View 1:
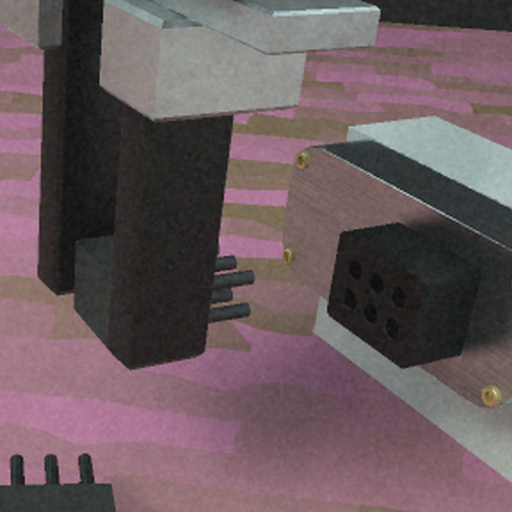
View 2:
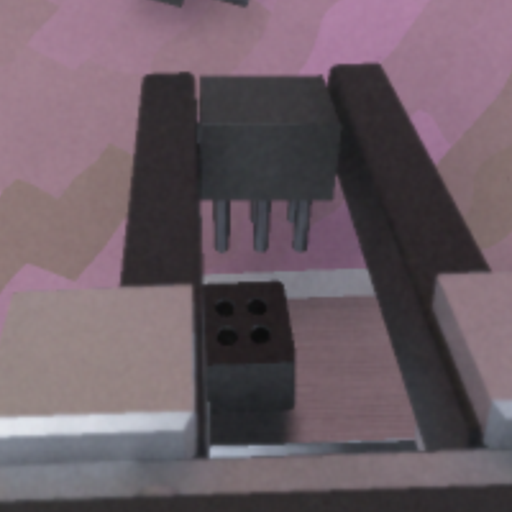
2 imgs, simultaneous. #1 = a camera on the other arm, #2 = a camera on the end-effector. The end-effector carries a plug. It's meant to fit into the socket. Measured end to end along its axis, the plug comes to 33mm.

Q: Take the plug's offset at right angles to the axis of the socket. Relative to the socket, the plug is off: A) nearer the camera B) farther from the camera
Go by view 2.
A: A
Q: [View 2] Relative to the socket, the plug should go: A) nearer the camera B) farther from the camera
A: B
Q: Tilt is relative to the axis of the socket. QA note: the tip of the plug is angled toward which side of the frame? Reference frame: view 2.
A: Left
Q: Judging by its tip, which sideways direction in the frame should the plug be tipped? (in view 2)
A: Right
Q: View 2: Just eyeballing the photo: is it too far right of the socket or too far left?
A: It's too far right.
